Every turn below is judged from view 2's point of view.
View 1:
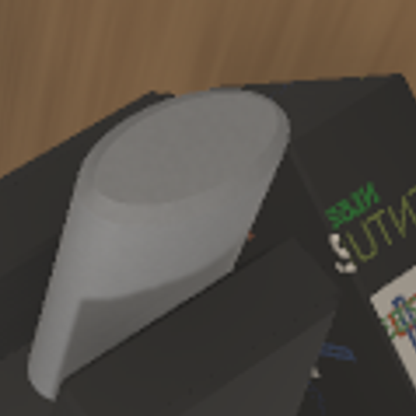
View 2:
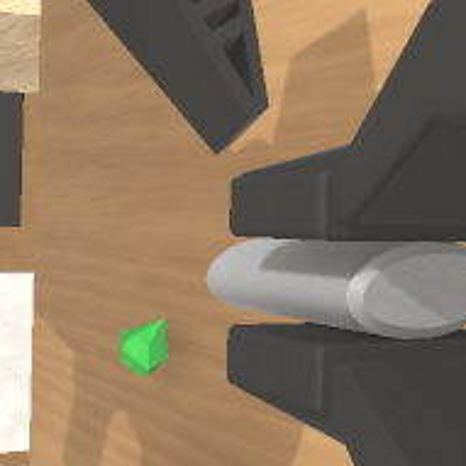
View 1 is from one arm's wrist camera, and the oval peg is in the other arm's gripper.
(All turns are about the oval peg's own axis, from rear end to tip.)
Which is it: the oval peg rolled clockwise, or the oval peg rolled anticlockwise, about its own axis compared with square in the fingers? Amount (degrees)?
5° anticlockwise
